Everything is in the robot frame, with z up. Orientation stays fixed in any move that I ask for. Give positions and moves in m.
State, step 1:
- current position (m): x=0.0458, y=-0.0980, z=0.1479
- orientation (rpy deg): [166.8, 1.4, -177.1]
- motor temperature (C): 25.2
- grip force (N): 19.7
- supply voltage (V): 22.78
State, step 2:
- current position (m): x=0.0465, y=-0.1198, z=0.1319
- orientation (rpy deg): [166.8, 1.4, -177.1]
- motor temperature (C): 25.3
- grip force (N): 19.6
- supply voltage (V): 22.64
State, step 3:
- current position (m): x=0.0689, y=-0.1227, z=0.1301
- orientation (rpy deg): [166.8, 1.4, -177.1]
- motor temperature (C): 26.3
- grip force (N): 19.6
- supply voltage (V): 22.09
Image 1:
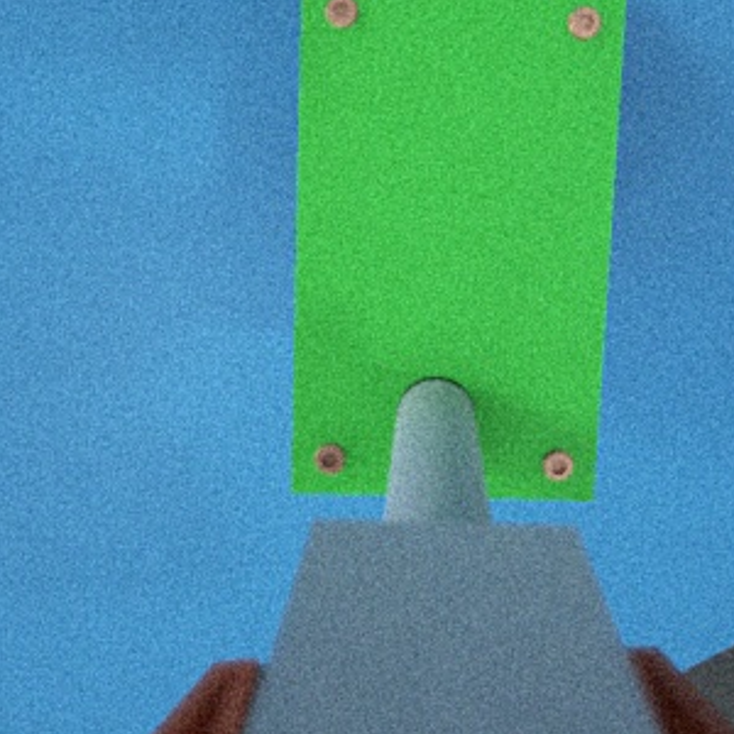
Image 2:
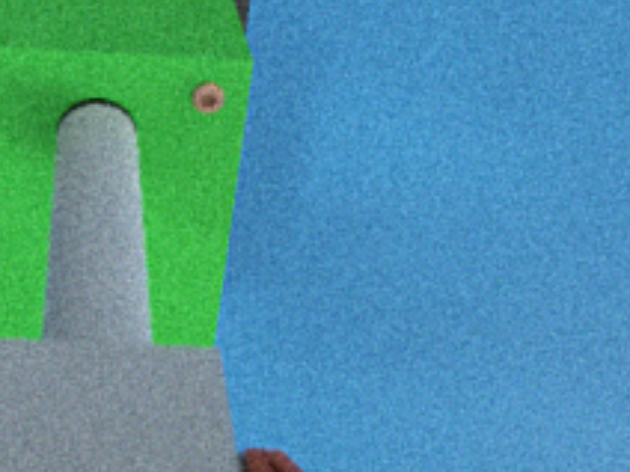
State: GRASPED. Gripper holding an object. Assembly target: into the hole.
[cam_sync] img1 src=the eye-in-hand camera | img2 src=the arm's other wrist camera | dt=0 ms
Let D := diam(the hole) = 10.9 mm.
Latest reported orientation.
[166.8, 1.4, -177.1]
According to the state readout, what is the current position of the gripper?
x=0.0689, y=-0.1227, z=0.1301
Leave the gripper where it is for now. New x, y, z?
x=0.0689, y=-0.1227, z=0.1301
